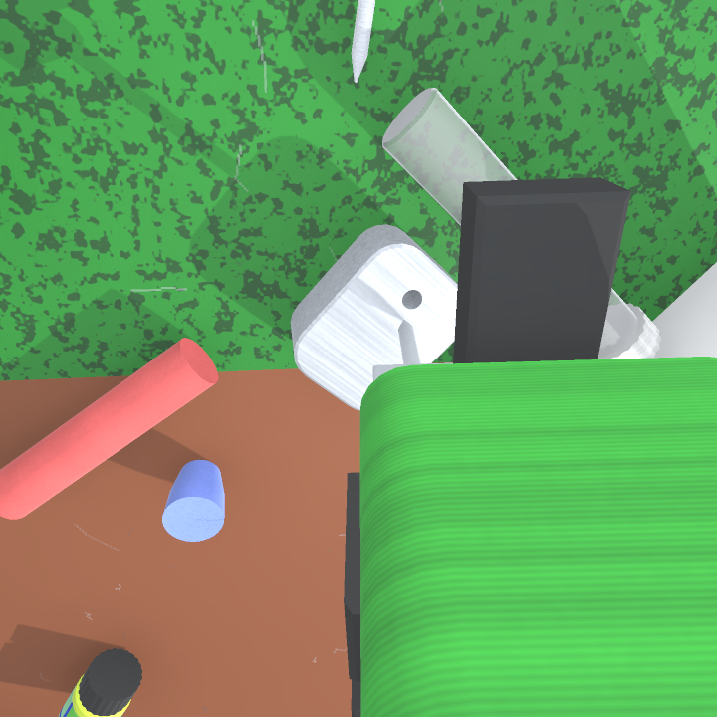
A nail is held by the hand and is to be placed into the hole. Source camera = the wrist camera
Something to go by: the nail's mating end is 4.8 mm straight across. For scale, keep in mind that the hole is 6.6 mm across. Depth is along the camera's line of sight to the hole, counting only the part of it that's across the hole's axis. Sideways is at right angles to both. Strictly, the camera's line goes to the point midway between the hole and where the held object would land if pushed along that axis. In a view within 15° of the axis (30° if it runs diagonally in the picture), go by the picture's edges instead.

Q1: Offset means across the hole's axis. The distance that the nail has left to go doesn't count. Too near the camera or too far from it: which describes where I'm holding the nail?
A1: Too far from it.

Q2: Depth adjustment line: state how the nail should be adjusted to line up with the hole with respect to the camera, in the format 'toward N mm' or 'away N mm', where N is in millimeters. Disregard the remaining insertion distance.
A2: toward 4.8 mm

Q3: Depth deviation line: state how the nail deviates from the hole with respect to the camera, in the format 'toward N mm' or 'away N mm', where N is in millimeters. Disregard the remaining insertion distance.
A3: away 4.8 mm

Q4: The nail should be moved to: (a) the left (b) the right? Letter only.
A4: b

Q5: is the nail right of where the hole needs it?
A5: no

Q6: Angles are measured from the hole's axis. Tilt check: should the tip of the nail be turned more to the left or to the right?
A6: left
